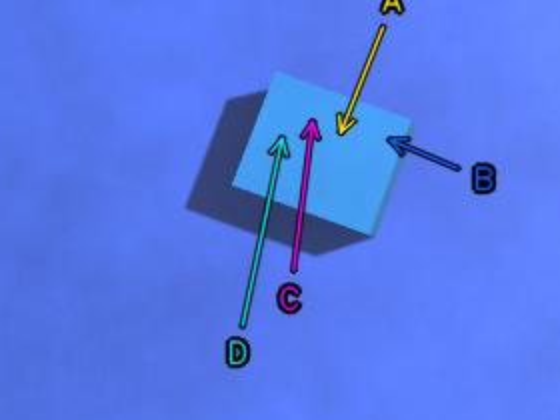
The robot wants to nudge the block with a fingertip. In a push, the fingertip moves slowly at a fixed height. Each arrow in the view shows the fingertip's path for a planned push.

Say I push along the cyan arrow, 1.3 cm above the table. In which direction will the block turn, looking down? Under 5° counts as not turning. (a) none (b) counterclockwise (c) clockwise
c
